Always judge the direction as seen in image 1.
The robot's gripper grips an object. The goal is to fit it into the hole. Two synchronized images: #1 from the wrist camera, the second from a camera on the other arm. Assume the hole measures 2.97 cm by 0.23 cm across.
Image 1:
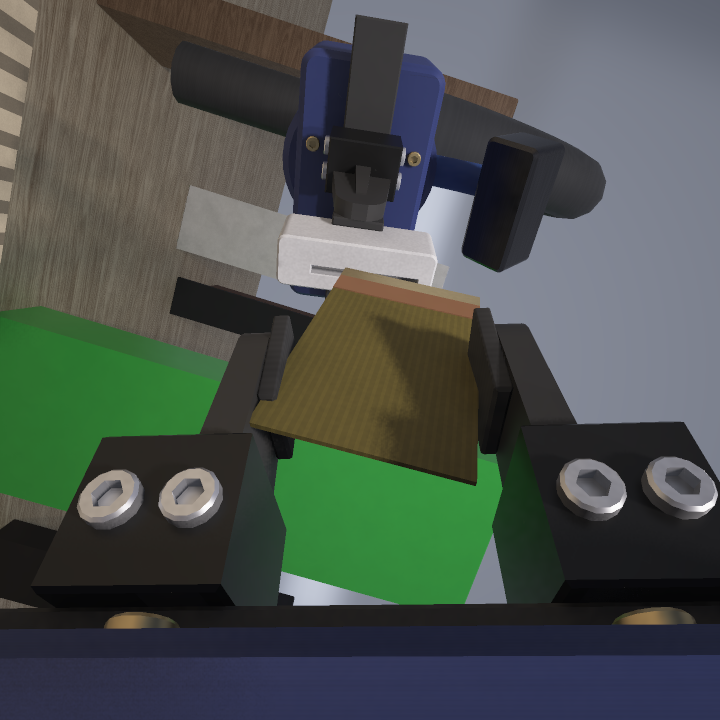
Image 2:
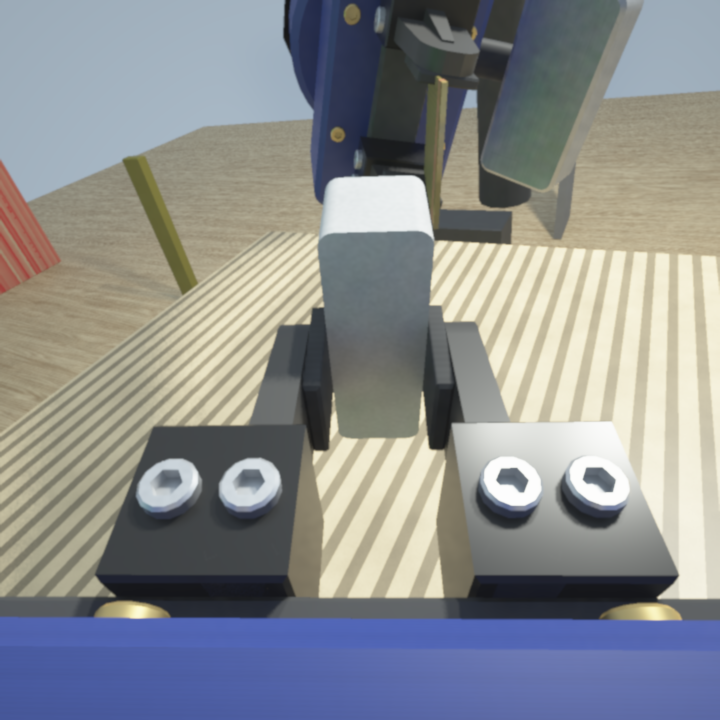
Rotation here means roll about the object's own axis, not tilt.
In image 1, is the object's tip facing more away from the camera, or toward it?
away
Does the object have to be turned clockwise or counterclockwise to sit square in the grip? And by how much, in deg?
counterclockwise, 11 degrees
